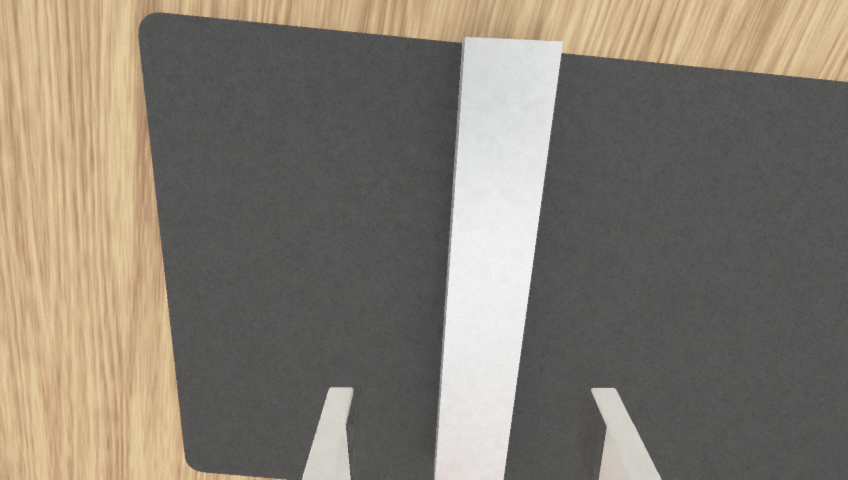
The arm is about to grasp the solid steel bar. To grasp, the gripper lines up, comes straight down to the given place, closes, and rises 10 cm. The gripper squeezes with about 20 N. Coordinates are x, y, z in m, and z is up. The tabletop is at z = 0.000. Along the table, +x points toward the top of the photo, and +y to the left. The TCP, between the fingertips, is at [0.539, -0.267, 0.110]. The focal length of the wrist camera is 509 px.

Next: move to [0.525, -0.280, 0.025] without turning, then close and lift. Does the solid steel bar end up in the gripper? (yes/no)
no

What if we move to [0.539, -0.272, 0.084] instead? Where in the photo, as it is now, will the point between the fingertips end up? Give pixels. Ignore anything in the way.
[480, 362]

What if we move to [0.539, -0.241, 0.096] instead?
[389, 382]
